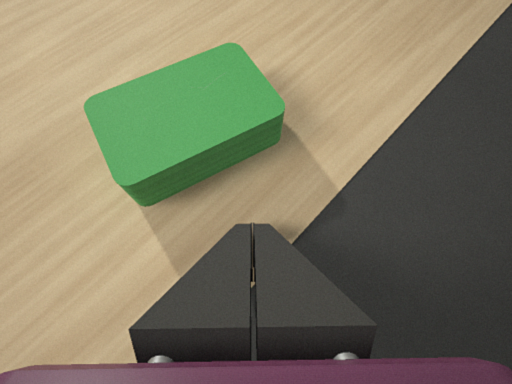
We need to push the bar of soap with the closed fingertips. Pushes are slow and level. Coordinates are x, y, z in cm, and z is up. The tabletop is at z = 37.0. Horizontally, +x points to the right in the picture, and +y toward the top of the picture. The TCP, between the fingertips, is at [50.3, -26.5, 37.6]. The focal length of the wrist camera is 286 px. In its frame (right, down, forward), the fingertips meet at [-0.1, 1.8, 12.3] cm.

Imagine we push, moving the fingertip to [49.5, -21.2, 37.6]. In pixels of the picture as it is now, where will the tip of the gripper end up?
[235, 130]

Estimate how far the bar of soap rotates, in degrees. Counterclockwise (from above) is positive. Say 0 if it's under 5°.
20

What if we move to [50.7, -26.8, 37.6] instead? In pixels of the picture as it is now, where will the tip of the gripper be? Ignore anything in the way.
[260, 239]

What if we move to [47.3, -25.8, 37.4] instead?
[184, 219]
